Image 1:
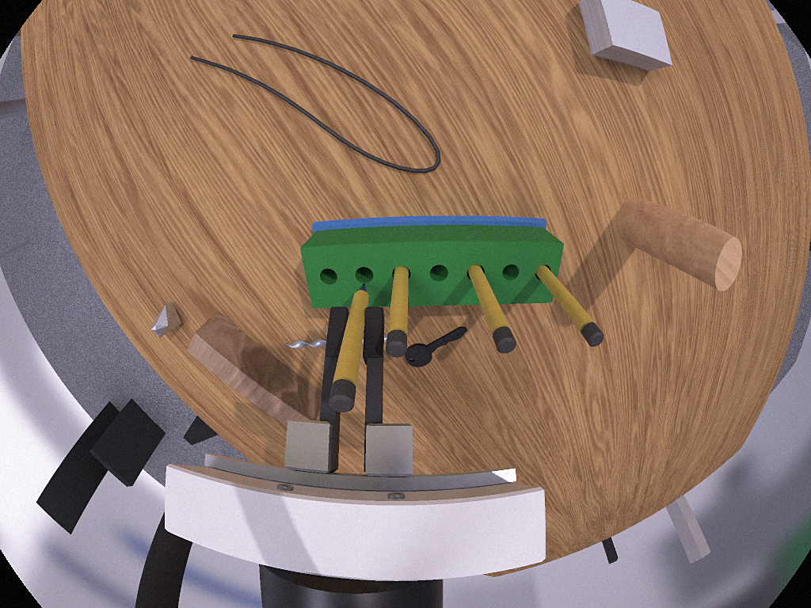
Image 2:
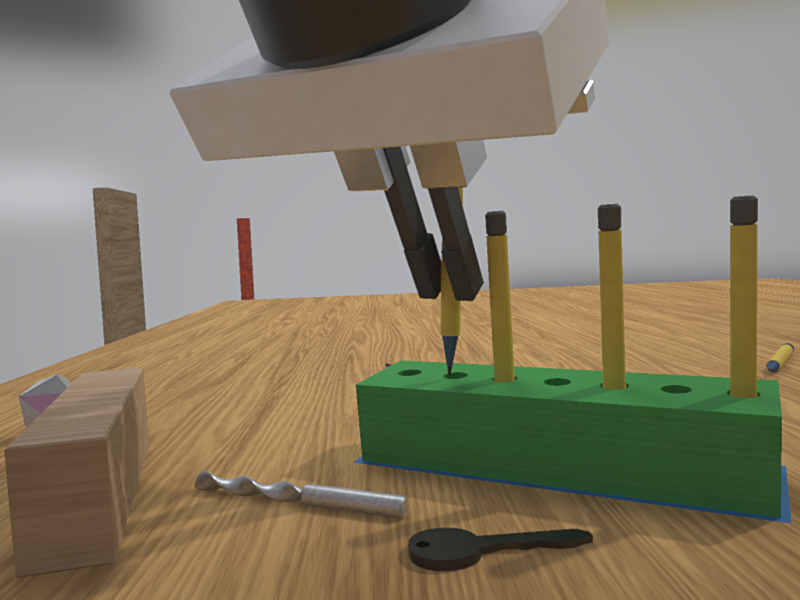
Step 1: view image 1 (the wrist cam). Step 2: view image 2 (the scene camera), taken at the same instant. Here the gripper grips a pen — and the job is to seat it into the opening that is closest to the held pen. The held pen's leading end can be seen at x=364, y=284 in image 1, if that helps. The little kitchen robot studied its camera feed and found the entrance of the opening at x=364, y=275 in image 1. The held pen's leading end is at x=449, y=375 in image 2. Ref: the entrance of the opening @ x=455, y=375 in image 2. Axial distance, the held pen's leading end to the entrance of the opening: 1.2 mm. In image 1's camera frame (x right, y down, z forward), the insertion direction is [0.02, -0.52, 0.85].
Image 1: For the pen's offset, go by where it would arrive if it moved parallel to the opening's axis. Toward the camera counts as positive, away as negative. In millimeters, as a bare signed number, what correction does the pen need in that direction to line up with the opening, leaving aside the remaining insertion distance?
4
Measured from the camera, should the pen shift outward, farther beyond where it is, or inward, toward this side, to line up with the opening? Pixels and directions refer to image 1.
Inward
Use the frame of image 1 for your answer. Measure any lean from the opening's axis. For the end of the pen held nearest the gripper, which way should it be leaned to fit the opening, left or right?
left
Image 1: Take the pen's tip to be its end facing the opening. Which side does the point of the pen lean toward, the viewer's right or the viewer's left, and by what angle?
The viewer's left, 2°
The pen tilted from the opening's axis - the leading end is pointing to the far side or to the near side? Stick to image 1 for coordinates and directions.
far side
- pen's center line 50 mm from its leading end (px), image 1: x=353, y=335
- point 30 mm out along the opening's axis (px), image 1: x=354, y=304
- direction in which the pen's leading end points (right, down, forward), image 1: [-0.04, -0.46, 0.89]
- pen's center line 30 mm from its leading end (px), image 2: x=450, y=298
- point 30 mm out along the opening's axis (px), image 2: x=450, y=299
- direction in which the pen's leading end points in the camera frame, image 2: [-0.01, 0.99, 0.13]
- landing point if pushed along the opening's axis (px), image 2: x=449, y=378
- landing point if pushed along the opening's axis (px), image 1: x=364, y=283
